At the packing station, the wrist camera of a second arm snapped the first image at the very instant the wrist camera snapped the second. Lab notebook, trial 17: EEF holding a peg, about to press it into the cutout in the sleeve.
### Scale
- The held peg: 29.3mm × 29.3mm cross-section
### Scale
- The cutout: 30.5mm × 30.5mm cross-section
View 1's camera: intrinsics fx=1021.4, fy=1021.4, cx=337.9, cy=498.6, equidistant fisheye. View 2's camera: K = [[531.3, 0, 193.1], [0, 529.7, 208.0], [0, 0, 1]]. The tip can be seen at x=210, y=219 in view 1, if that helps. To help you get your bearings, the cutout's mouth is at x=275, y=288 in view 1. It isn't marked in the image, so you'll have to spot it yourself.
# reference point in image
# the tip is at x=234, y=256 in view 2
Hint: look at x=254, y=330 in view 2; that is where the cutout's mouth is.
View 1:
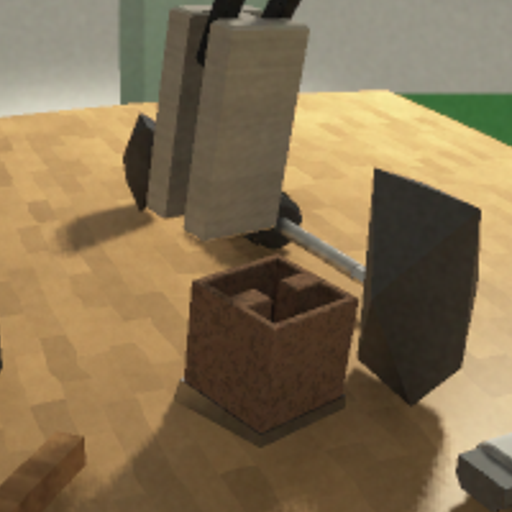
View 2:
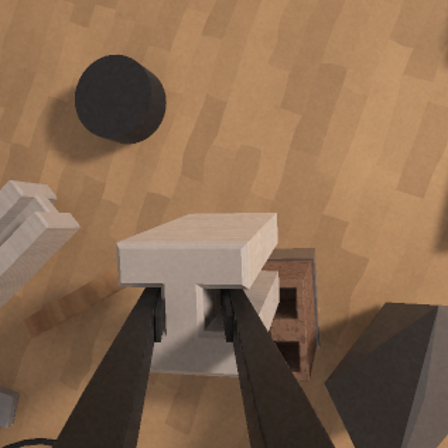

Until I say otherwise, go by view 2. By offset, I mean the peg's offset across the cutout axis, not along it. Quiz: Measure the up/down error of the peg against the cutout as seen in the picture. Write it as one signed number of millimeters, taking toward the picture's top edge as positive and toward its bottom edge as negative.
+29 mm
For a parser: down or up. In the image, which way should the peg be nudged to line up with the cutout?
down
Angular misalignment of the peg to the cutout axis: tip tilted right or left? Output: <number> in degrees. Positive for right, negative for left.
-3
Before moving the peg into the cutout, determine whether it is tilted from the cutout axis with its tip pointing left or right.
left
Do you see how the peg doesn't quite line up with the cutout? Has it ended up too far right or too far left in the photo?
It's ended up too far left.
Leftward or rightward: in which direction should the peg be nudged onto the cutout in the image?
Rightward
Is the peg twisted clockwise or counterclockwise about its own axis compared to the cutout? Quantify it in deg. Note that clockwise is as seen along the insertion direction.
clockwise, 2 degrees
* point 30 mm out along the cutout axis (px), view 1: x=288, y=199
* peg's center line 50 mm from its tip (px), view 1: x=232, y=68
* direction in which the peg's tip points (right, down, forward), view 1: [-0.18, 0.79, 0.59]
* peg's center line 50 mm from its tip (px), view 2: x=199, y=291
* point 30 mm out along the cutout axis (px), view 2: x=236, y=360
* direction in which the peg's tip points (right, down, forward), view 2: [0.25, -0.09, 0.96]
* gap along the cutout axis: 12 mm
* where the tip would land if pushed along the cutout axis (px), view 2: x=242, y=249
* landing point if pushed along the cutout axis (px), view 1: x=207, y=254
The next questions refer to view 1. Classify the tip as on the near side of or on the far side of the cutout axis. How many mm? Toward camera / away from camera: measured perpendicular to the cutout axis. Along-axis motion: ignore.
far side, 19 mm
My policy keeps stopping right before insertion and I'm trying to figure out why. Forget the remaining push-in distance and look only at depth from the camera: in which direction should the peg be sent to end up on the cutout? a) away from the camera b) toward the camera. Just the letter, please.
b
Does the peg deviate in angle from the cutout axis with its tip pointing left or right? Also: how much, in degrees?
left, 2 degrees
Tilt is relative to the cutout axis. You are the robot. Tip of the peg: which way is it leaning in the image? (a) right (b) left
b
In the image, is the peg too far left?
Yes
